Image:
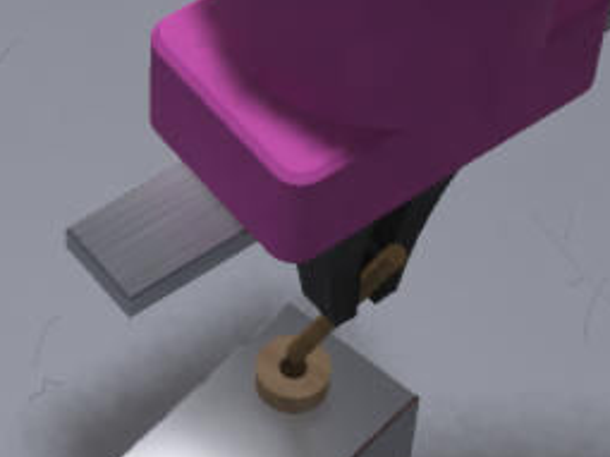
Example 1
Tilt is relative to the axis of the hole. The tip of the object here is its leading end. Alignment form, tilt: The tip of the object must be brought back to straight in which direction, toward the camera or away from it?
The tip must be brought back 15.5° toward the camera.
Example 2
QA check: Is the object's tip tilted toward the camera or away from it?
The tip is tilted 15.5° away from the camera.
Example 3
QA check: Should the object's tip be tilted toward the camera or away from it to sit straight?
The tip should be tilted 15.5° toward the camera.
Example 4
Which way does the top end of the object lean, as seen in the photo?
Right
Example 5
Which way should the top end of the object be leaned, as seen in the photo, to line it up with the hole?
Left
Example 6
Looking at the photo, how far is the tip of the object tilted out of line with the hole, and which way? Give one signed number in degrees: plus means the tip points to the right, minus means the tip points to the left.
-14.8°
